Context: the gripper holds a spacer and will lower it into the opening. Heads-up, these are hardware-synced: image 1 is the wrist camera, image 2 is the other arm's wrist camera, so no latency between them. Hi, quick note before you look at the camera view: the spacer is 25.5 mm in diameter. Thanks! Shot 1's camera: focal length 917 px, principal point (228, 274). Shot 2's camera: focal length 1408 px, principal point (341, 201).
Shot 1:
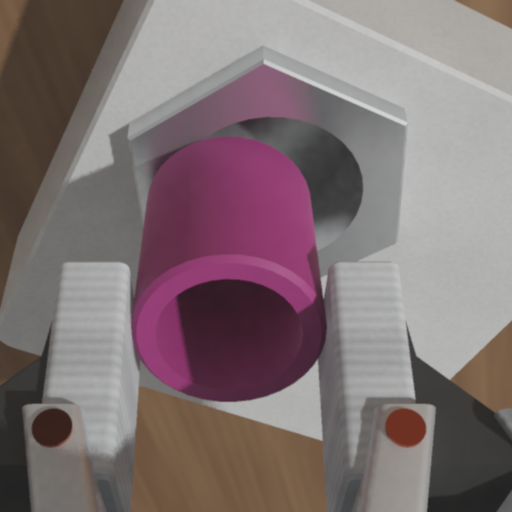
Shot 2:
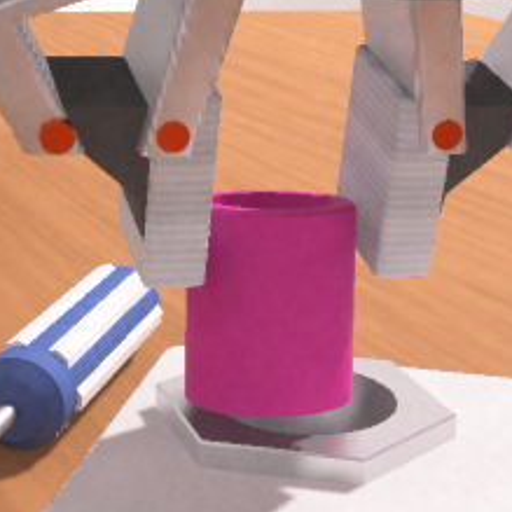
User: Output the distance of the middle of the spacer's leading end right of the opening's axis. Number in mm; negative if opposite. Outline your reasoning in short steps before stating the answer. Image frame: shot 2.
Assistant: Leading end at (268, 394), opening at (304, 397)
Gap along the axis ≈ 1.6 mm
Pushed straight in, it lands at (268, 403)
Its miss has a component of 36.2 px left
Scale that way ≈ 6.49 px/mm
Offset = 36.2 / 6.49 = 5.6 mm
Answer: -5.6
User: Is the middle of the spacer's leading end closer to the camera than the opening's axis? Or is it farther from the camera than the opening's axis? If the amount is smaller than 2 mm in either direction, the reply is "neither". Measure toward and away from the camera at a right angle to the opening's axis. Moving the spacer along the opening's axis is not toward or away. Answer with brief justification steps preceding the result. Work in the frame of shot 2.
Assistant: Shot 2: leading end at (268, 394), opening at (304, 397)
Shot 1: leading end at (228, 208), opening at (269, 194)
Let g be the gap along the axis, d the offset away from shot 2's camera, and s the offset to the right in shot 2
s ≈ -5.6 mm
In shot 2 it looks 0.2 mm out along the axis: 0.93 g + 0.37 d + 0.01 s = 0.2
In shot 1 it looks 1.8 mm out along the axis: 0.64 g - 0.72 d + 0.29 s = 1.8
Solving: g = 1.6 mm, d = -3.3 mm
Answer: Closer
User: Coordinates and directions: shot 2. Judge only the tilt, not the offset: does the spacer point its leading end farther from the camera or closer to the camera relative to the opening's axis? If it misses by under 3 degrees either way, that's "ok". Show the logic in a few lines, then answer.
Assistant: If it were straight, the spacer would be seen about 68° from end-on
It's seen about 75° from end-on
Its tail end leans 75 - 68 = 7° farther from the camera, so its leading end points closer to the camera
Answer: Closer
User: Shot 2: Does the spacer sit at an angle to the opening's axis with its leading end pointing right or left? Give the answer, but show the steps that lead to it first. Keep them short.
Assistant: Leading end at (268, 394)
20 mm back along its center line: (270, 265)
If it were straight, that would be at (274, 268)
The difference has a component of 4.6 px left
At about 6.67 px/mm, that's 4.6 / 6.67 = 0.7 mm
Its tail end leans asin(0.7 / 20) = 2° that way, so its leading end points right
Answer: Right
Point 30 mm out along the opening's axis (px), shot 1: (276, 339)
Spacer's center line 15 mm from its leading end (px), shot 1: (228, 267)
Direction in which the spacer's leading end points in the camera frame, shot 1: [0.00, -0.61, 0.79]
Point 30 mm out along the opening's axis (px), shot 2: (315, 210)
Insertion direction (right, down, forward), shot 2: [-0.06, 0.97, 0.24]
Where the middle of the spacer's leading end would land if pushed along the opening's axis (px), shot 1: (228, 202)
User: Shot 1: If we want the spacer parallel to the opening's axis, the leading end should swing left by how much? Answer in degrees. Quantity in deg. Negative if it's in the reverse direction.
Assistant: 0
